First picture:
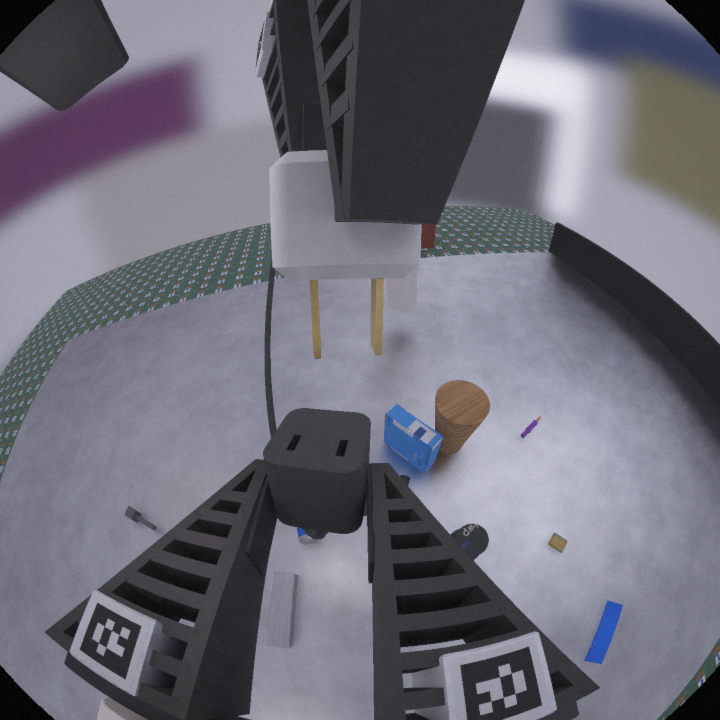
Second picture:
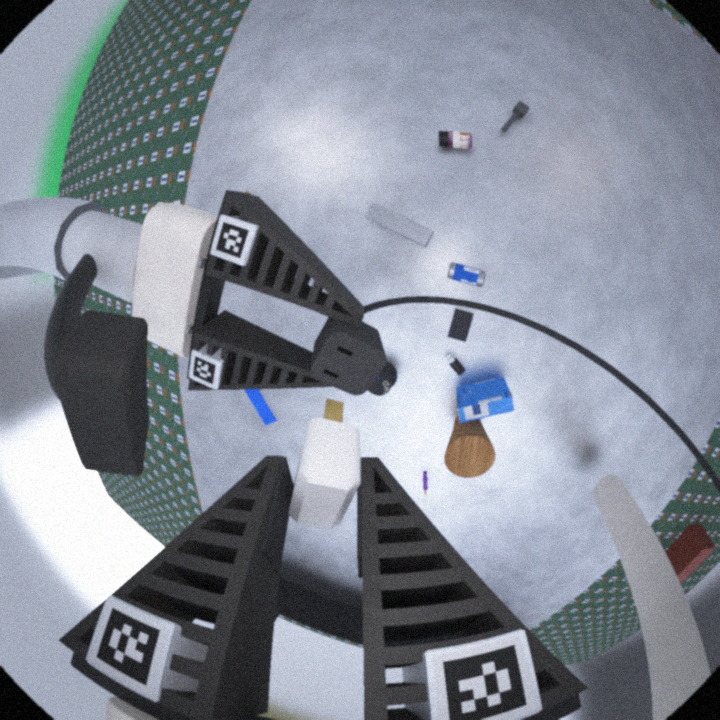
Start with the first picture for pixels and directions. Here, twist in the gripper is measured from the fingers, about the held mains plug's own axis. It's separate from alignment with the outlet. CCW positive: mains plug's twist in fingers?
-17°

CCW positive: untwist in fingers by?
+17°

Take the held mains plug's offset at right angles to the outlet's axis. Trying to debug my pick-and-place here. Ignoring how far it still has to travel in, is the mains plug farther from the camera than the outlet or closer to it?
Closer

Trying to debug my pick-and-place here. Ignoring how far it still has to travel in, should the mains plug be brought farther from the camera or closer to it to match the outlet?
Farther

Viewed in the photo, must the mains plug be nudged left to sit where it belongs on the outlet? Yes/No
Yes

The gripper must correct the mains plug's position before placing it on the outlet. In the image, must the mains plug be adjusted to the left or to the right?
To the left

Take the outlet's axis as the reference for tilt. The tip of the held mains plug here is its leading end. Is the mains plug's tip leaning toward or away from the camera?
It's leaning away from the camera.

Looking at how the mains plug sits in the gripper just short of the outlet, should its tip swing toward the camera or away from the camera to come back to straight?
Its tip should swing 4° toward the camera.

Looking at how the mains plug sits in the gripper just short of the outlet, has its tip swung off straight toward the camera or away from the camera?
Its tip has swung 4° away from the camera.

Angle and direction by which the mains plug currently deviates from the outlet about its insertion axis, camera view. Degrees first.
14° counterclockwise

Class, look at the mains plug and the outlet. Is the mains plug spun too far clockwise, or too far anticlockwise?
anticlockwise
